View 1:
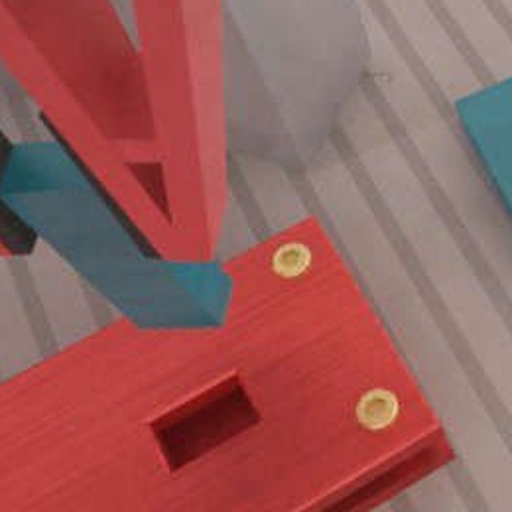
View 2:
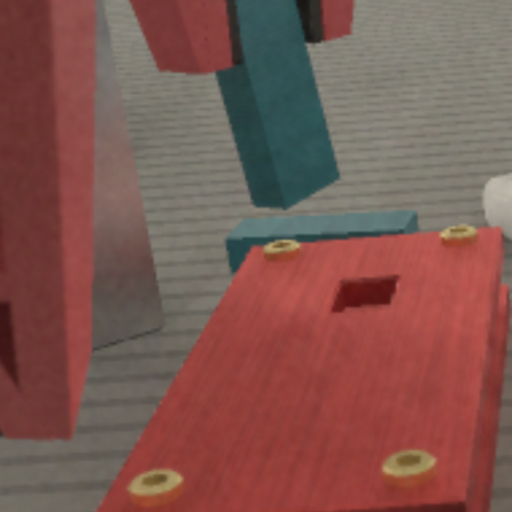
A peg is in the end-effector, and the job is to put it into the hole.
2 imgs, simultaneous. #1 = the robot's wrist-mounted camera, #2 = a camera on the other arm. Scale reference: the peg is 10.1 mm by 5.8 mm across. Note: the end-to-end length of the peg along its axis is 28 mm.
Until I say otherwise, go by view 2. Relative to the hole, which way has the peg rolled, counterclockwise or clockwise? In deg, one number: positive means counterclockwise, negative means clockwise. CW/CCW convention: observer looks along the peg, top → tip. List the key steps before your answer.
Across its tip, its midline runs from (269, 208) to (324, 177)
Matched to the hole, that would run from (291, 206) to (303, 178)
So it's rolled about 35° clockwise
Answer: -35
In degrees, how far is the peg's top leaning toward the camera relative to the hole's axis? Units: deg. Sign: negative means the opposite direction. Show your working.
Tip at (297, 192)
20 mm back along its center line: (255, 37)
If it were straight, that would be at (272, 33)
The difference has a component of 1.6 px toward the camera
At about 1.44 px/mm, that's 1.6 / 1.44 = 1.1 mm
Its top leans asin(1.1 / 20) = 3° that way, so its tip points away from the camera
Answer: 3
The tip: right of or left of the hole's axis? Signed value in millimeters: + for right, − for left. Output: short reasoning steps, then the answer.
Tip at (297, 192), hole at (363, 293)
Gap along the axis ≈ 12.2 mm
Pushed straight in, it lands at (311, 283)
Its miss has a component of 50.1 px left
Scale that way ≈ 7.98 px/mm
Offset = 50.1 / 7.98 = 6.3 mm
Answer: -6.3
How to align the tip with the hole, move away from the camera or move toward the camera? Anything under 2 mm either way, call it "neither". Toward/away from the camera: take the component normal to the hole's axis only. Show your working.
View 2: tip at (297, 192), hole at (363, 293)
View 1: tip at (187, 306), hole at (202, 420)
Let g be the gap along the axis, d the offset away from view 2's camera, and s the offset to the right in view 2
s ≈ -6.3 mm
In view 2 it looks 13.7 mm out along the axis: 0.95 g + 0.33 d + 0.01 s = 13.7
In view 1 it looks 7.2 mm across the axis (right is positive): 1.0 d - 0.07 s = 7.2
Solving: g = 12.1 mm, d = 6.8 mm
Answer: toward
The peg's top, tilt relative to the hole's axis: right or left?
left
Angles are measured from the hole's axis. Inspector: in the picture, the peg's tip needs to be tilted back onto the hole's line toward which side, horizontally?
Left
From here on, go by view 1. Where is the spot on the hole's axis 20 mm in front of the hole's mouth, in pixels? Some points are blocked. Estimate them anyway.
(139, 353)
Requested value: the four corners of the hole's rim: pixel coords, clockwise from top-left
(147, 421), (234, 372), (258, 419), (169, 471)
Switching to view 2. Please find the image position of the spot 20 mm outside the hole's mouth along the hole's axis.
(341, 137)
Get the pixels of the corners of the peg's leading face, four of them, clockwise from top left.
(253, 206), (307, 175), (340, 178), (286, 209)
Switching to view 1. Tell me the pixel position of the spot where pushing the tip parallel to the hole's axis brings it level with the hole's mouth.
(221, 349)
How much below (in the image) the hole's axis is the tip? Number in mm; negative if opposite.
-9.2
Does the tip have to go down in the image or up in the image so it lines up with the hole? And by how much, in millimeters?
down, 9.2 mm
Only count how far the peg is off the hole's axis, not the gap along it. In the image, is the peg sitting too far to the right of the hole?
Yes
